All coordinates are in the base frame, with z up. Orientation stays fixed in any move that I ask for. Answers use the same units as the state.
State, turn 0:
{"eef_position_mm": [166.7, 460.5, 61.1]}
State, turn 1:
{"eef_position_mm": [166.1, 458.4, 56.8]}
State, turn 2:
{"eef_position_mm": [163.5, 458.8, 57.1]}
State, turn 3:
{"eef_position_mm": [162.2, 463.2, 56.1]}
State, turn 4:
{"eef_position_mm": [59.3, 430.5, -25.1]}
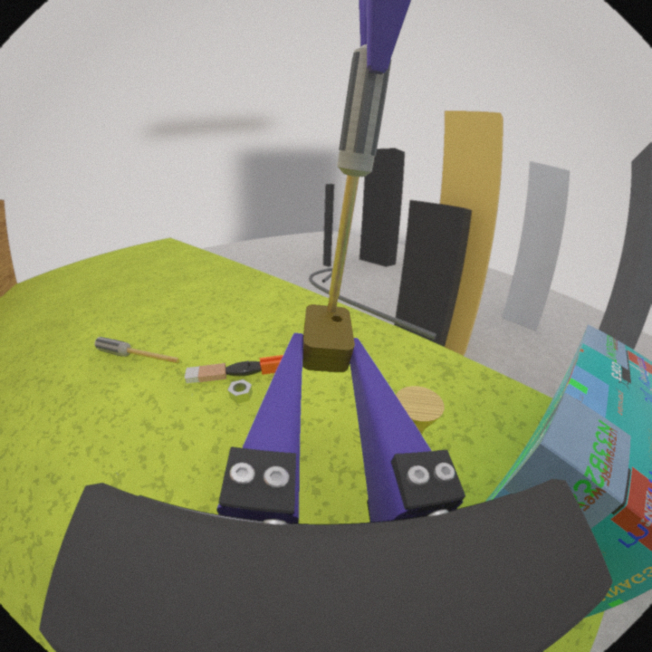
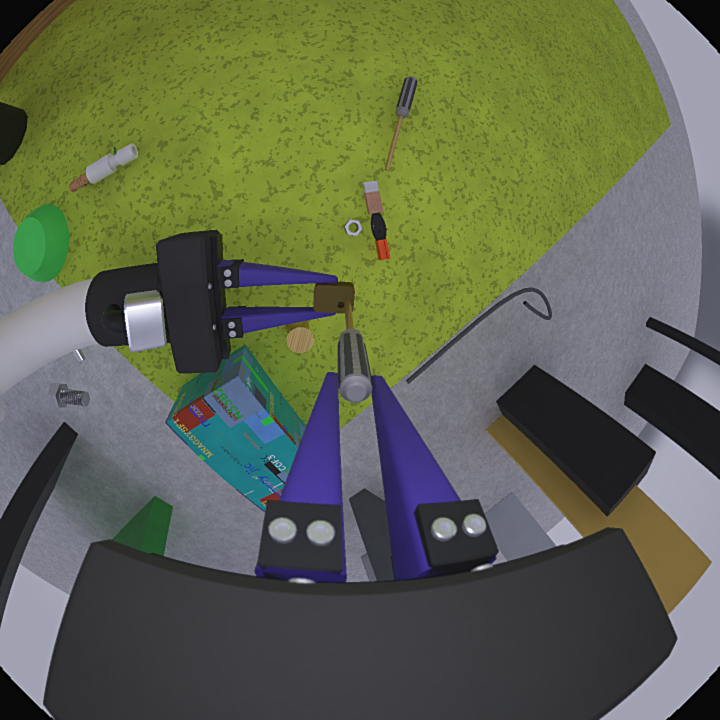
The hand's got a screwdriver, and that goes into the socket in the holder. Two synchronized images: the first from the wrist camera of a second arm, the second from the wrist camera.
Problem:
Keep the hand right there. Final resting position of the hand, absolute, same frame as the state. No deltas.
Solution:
[59.3, 430.5, -25.1]
